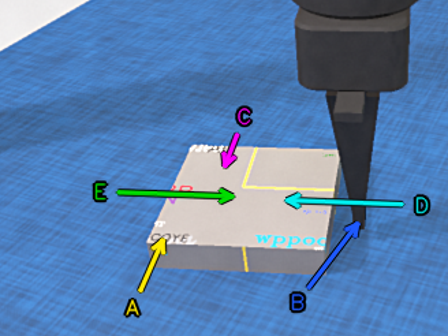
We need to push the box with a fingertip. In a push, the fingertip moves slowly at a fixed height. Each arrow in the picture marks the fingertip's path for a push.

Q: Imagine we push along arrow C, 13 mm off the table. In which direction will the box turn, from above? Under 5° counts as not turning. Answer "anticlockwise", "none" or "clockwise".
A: anticlockwise

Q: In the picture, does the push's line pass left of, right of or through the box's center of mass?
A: Left of it

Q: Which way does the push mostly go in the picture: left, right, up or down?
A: down

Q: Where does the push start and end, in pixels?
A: From [237, 134] to [225, 165]
